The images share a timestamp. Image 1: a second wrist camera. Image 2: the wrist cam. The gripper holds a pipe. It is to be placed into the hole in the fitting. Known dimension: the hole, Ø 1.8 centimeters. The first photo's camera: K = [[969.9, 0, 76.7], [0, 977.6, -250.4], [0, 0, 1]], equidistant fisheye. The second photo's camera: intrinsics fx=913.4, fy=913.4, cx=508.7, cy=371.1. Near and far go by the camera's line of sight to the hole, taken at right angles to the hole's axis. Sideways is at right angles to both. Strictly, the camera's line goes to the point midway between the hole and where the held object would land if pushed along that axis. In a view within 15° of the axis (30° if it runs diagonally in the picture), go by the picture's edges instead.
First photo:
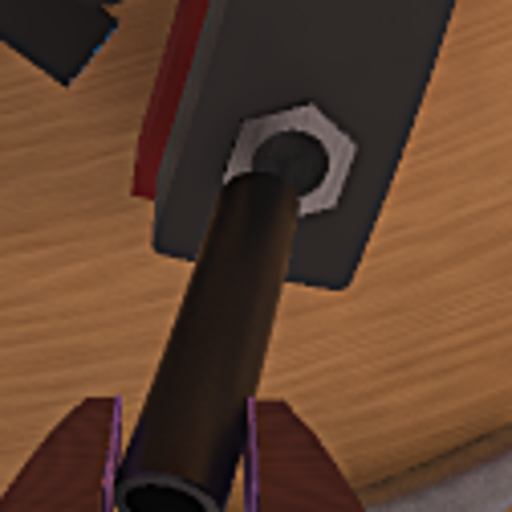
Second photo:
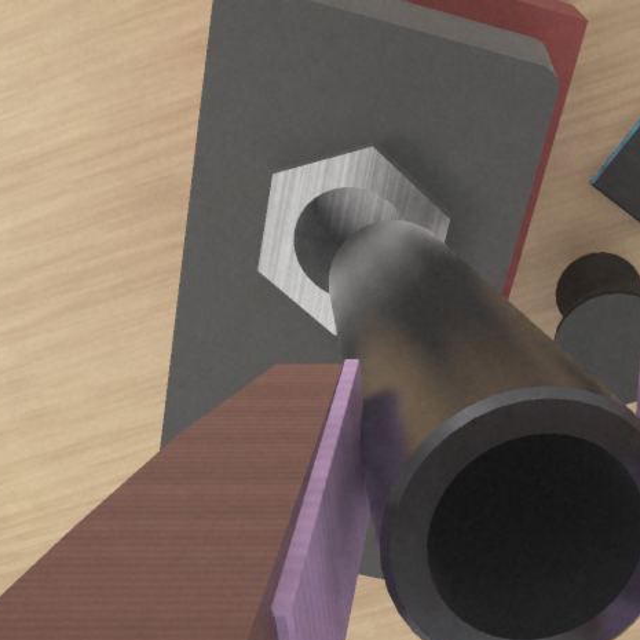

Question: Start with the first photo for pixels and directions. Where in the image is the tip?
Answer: [258, 203]
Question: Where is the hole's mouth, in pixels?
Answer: [290, 165]
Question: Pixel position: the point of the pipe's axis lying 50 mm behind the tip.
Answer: [208, 378]
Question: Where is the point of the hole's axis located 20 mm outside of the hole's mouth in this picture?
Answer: [298, 207]
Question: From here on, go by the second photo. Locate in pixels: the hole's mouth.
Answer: [352, 245]
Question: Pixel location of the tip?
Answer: [393, 284]
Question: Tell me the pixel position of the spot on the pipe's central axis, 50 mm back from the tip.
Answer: [454, 391]
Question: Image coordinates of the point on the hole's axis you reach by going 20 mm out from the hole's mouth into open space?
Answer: [330, 292]
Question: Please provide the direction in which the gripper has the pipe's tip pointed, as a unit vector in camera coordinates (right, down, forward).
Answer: [-0.22, -0.27, 0.94]
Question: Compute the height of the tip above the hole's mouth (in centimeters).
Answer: 1.76 cm
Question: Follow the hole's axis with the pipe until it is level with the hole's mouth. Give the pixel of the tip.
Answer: [405, 243]
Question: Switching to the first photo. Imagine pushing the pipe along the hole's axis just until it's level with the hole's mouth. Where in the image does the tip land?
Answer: [254, 167]
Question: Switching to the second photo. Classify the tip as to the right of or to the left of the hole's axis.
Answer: Right
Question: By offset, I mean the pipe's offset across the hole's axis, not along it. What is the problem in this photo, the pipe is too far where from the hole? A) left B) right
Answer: B
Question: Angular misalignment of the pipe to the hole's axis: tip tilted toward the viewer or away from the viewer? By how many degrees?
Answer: Away, 14 deg
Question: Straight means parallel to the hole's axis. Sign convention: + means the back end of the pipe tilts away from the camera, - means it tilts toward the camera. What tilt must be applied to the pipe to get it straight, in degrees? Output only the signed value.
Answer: +14
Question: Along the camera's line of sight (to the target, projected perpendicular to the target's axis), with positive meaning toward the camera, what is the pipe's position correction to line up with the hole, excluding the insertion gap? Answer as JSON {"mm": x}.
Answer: {"mm": -3.4}
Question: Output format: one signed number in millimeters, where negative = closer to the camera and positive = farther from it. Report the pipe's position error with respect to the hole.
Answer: -3.4
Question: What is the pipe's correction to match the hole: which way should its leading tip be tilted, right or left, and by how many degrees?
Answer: Right, 7 degrees
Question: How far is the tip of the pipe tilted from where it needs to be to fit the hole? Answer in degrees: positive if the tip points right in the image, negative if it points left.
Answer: -7°
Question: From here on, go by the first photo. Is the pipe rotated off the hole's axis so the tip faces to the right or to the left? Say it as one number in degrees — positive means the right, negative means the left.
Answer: 14
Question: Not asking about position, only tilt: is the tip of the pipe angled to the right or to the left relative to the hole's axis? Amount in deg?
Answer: Right, 14 deg
